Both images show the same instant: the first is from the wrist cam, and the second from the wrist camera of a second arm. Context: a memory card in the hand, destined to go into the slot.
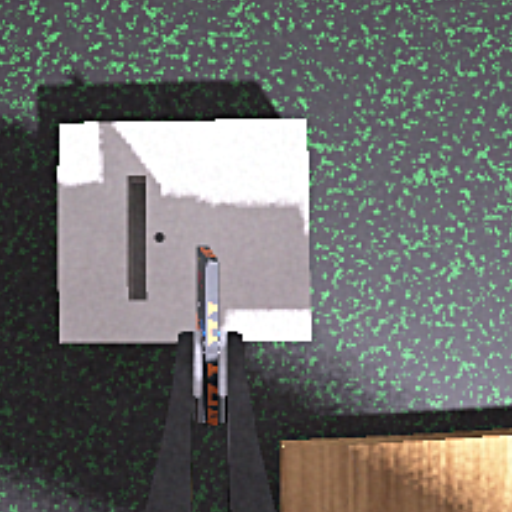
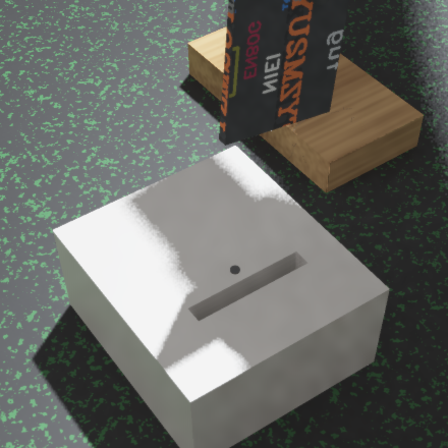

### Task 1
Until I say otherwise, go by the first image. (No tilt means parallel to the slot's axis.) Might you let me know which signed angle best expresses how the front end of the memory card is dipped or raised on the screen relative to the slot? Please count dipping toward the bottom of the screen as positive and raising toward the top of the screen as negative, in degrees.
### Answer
-7°
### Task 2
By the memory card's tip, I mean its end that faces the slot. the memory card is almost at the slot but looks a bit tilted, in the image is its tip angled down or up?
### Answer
its tip is angled up.
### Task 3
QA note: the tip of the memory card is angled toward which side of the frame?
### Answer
Left
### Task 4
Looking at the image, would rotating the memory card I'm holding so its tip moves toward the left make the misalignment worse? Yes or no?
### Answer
Yes
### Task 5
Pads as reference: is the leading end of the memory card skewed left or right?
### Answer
left
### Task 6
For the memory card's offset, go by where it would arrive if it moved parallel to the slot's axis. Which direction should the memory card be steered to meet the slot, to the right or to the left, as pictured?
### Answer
It should be steered to the left.
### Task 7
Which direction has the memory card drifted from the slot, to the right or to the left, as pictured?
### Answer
It has drifted to the right.
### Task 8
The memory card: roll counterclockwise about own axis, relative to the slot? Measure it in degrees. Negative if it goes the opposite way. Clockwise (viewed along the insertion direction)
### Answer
-1
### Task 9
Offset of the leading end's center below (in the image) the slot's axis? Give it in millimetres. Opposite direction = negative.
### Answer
+15.1
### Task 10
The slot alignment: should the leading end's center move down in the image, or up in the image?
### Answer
up
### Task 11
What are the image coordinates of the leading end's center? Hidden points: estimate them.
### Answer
[202, 313]
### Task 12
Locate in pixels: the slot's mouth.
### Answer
[136, 237]
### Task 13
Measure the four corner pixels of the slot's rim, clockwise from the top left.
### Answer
[127, 175], [145, 175], [146, 300], [128, 301]
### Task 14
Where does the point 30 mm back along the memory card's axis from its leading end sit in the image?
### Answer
[210, 342]
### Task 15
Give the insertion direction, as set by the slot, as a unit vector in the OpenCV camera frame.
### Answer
[0.00, 0.05, 1.00]
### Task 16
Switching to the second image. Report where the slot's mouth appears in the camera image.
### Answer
[249, 285]
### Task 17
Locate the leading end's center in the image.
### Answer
[275, 126]
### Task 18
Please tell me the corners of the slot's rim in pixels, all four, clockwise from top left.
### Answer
[187, 308], [296, 251], [308, 262], [198, 321]
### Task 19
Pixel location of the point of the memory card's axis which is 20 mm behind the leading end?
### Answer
[288, 21]
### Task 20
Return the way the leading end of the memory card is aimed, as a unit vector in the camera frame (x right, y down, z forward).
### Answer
[-0.06, 0.68, 0.73]
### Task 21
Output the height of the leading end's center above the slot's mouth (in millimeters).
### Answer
21.9 mm
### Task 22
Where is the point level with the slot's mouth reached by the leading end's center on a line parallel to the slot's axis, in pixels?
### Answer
[271, 213]
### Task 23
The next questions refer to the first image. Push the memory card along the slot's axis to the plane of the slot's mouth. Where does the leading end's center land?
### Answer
[203, 312]
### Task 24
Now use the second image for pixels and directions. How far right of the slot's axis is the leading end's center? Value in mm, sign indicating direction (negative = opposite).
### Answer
+4.0
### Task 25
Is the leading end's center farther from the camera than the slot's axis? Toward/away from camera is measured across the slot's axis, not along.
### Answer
yes
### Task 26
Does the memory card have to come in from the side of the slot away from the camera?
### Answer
Yes
